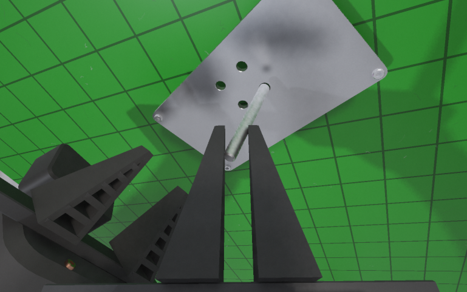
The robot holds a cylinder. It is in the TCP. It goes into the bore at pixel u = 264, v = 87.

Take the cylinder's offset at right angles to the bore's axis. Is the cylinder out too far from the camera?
No
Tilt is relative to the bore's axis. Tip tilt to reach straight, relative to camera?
5° away from the camera.
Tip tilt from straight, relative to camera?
5° toward the camera.
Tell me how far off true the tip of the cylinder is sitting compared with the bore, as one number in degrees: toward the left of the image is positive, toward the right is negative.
-13°
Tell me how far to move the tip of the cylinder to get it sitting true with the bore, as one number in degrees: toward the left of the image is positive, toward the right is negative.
13°
